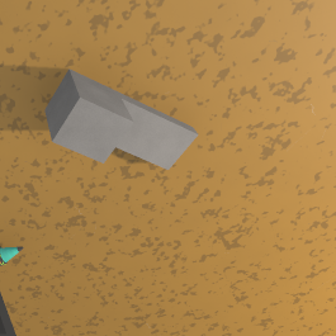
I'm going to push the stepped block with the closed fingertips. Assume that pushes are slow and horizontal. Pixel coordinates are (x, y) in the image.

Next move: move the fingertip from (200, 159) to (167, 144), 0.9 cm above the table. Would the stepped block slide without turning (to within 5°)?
Yes.
